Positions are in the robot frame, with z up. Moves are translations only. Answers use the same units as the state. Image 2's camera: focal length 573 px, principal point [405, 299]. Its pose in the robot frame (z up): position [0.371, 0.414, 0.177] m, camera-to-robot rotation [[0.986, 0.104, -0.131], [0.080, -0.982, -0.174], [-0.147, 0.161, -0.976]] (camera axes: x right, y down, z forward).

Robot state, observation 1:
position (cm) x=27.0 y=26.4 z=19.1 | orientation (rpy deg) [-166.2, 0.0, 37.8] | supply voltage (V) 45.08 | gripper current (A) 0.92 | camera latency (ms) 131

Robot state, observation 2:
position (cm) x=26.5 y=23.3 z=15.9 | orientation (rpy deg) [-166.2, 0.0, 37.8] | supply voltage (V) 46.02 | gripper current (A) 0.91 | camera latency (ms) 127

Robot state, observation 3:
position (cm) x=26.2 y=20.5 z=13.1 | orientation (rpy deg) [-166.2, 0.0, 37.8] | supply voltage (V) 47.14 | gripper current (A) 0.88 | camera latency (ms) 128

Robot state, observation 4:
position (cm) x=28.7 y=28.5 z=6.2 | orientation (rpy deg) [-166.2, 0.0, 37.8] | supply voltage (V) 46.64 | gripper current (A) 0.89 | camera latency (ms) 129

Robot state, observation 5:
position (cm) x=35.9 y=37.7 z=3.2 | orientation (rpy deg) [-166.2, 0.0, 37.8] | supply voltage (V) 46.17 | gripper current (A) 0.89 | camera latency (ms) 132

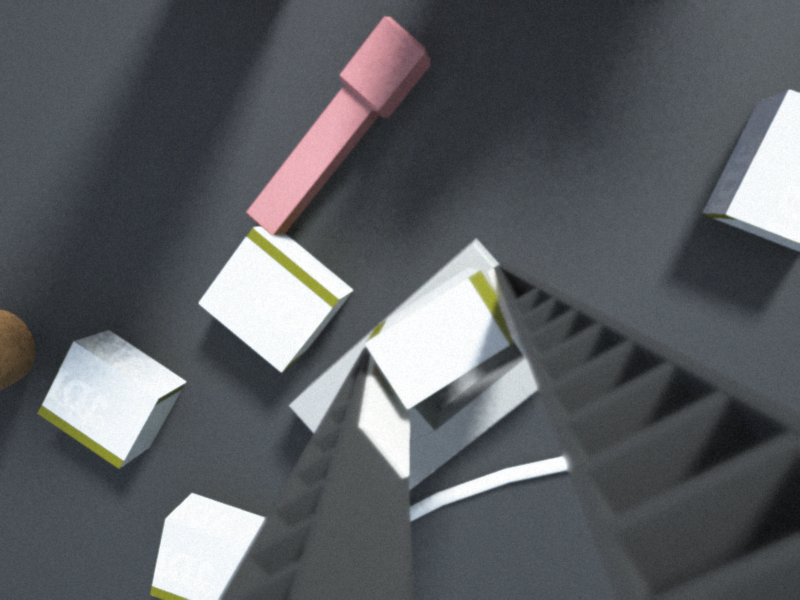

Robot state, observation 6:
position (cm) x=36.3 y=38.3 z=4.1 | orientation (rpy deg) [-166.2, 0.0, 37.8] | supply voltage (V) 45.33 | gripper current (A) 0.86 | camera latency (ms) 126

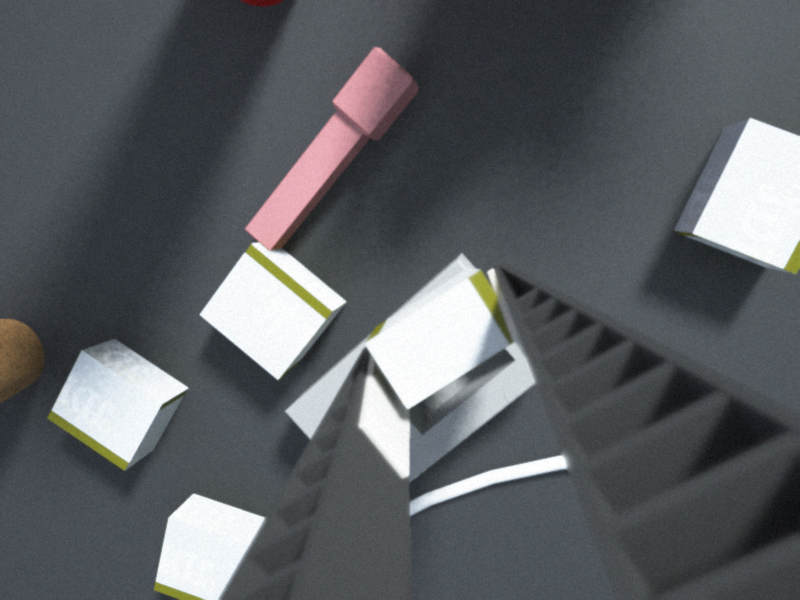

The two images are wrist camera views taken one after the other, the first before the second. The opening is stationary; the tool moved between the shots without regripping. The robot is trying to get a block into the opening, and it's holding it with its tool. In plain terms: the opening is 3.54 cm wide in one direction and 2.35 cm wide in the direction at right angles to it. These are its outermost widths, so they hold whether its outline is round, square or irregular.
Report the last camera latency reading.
126 ms
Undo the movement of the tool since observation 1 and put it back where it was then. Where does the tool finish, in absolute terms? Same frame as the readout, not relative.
x=27.0 y=26.4 z=19.1
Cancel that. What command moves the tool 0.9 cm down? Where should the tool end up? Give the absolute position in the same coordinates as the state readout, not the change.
x=36.3 y=38.3 z=3.2
